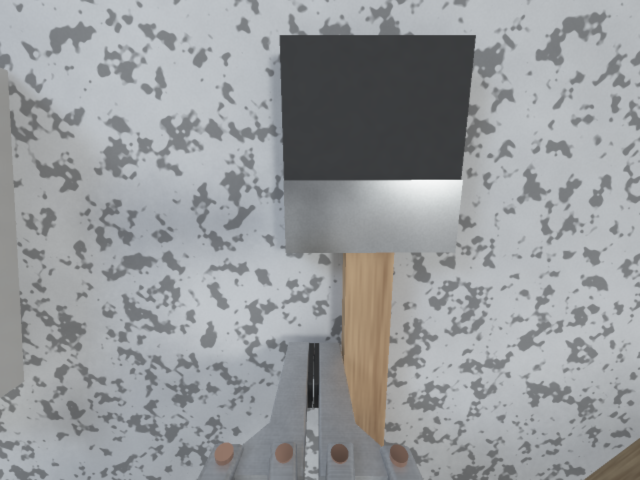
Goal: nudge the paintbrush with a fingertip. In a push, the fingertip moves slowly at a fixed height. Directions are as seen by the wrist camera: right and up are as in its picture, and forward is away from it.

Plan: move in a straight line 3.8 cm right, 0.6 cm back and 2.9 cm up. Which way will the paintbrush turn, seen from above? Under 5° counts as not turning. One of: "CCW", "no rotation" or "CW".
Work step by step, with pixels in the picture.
The push goes from (314, 353) to (407, 286).
In the picture, it goes mostly right.
The center of mass is at (367, 235).
The push's line passes below the center of mass.
Pushing right, below the center of mass, turns it counterclockwise.
Answer: CCW

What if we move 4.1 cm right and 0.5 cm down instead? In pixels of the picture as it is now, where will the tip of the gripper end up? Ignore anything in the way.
(411, 365)
